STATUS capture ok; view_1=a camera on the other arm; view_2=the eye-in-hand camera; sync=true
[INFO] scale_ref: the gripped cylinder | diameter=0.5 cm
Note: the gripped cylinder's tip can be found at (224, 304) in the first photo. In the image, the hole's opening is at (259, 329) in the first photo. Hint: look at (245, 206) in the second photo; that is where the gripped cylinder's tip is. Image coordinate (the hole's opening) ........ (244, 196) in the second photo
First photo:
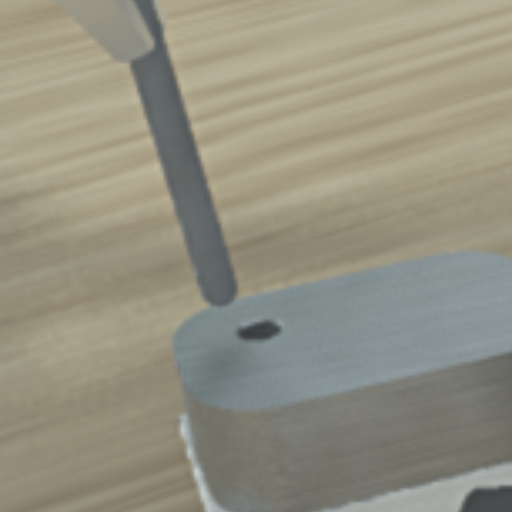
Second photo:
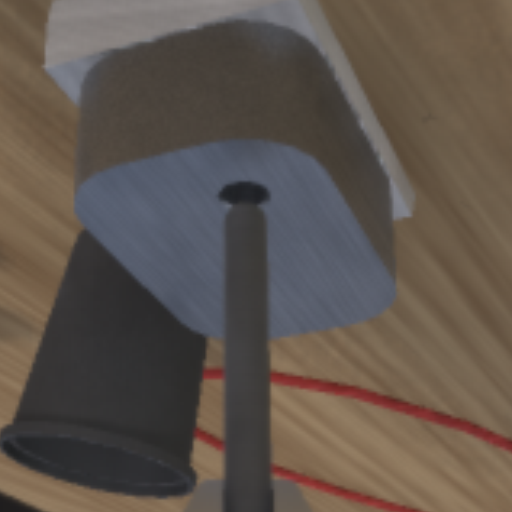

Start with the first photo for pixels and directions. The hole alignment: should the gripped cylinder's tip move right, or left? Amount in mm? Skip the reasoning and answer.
Right, 4 mm

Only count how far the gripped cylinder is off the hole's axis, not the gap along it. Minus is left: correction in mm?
4 mm

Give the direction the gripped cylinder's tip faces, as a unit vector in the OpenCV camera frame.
[0.17, 0.86, 0.48]

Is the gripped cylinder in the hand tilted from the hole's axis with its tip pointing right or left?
Right

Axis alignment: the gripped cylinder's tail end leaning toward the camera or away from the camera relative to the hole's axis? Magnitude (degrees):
Away, 2°

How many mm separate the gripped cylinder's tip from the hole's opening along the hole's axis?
4 mm

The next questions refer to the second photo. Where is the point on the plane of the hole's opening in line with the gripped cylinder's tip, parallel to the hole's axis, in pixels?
(245, 176)

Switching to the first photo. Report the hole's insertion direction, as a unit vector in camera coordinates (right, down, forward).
[0.07, 0.86, 0.50]

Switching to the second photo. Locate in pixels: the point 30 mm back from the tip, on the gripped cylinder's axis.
(247, 440)

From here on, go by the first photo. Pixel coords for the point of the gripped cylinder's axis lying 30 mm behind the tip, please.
(158, 90)

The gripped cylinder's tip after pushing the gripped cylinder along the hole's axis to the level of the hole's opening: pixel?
(229, 330)

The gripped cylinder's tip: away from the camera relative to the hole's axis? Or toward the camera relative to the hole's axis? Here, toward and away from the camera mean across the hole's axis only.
Away

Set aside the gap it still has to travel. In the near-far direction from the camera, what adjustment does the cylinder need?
Move it nearer the camera.

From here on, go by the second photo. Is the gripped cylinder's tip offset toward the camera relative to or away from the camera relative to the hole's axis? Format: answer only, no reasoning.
Toward

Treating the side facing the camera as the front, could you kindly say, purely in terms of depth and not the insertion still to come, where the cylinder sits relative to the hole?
In front of it
